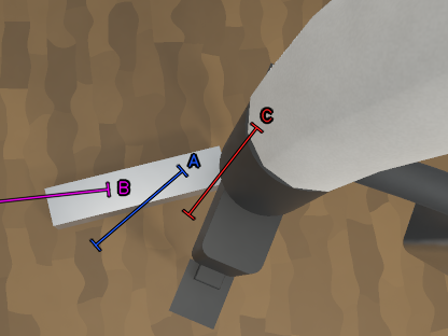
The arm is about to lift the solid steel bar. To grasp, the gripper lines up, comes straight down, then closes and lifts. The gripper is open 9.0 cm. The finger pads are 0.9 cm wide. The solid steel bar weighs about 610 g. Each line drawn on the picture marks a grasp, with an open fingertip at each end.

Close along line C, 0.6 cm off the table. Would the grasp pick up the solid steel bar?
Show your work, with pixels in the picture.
Open fingertips: (188, 214) and (256, 127)
Way in: clear.
The fingers overlap it by 1.3 cm from their tips.
They meet a corner or a slope.
That's too steep for friction to hold.
Answer: No.
